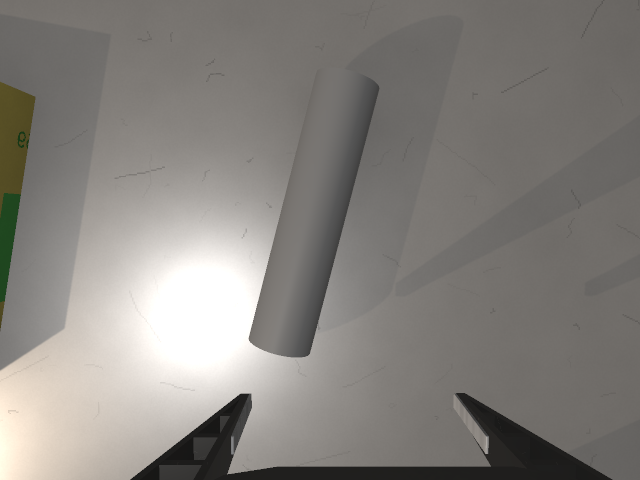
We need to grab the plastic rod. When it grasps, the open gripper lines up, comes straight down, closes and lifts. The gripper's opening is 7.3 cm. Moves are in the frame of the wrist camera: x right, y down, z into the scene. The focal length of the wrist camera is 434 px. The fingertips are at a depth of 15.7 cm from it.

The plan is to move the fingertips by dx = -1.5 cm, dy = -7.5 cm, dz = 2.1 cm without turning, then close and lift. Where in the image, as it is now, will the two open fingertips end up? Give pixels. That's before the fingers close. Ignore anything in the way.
(224, 200) and (401, 199)

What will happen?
It's held firmly, and lifts cleanly.

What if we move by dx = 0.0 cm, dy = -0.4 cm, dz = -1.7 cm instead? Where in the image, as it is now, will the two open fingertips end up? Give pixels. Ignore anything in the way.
(243, 407) and (468, 407)

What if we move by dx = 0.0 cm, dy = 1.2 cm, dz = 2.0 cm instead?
(259, 411) and (438, 411)

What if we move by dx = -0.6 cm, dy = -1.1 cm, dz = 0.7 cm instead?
(239, 364) and (432, 363)

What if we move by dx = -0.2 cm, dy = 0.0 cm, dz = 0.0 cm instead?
(245, 400) and (446, 400)
